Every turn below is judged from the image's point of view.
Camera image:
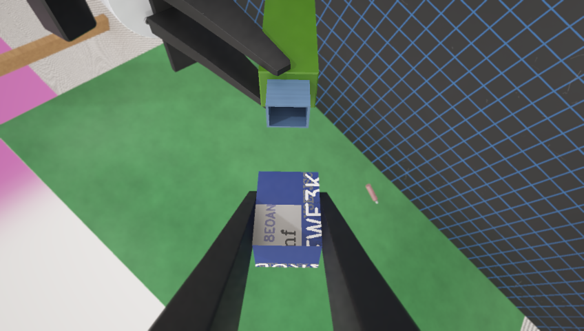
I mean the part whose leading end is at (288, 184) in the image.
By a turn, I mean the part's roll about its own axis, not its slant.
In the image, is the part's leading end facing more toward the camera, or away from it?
Away
